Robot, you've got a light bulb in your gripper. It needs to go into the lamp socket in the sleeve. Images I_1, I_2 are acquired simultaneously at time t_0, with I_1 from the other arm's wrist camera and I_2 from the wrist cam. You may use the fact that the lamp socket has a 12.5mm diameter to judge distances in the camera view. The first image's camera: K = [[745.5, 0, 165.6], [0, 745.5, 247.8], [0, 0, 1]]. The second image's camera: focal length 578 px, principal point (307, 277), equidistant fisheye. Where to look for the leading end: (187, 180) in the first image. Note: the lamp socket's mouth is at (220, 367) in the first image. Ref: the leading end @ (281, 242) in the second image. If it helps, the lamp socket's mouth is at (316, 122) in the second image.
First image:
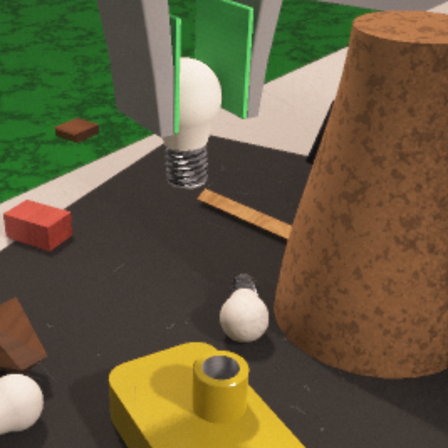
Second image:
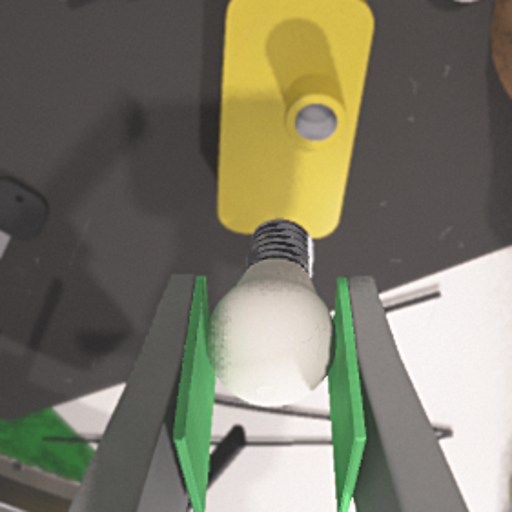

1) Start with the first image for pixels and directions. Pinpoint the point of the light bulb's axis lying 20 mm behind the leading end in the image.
(184, 114)
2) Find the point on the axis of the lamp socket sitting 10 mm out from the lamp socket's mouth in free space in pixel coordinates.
(221, 343)
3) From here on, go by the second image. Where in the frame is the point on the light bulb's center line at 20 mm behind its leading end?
(273, 318)
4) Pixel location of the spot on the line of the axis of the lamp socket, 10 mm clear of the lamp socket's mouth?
(317, 138)
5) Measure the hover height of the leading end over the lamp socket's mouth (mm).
67.1
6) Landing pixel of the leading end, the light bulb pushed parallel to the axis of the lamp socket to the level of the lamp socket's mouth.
(285, 97)
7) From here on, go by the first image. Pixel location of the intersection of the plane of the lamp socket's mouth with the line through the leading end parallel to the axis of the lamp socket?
(184, 363)
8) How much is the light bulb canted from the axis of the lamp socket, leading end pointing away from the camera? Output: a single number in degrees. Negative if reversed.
1
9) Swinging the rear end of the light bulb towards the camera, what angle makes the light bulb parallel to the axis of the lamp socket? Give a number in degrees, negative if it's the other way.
-1
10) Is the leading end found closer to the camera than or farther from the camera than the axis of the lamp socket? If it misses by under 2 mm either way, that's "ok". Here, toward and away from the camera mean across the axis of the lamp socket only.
ok
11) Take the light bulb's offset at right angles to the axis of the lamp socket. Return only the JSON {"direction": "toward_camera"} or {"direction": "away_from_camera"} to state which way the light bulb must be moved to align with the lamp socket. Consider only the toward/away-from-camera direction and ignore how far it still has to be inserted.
{"direction": "toward_camera"}
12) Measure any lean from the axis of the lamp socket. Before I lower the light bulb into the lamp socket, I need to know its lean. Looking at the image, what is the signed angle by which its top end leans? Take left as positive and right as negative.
3°
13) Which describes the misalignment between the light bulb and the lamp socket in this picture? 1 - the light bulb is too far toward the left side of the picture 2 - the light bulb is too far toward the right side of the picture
1
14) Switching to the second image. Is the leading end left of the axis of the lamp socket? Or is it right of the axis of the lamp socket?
Left
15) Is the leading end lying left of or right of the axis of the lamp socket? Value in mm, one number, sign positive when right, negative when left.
-8.7
